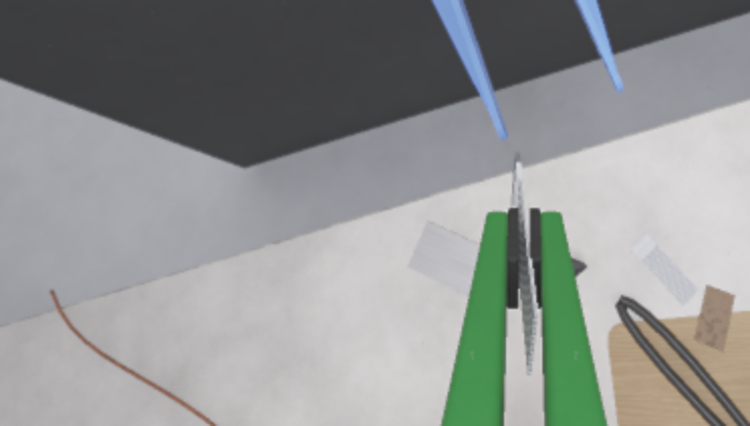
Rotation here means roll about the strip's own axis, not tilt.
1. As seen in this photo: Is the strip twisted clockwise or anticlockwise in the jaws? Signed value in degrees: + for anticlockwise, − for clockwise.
-4
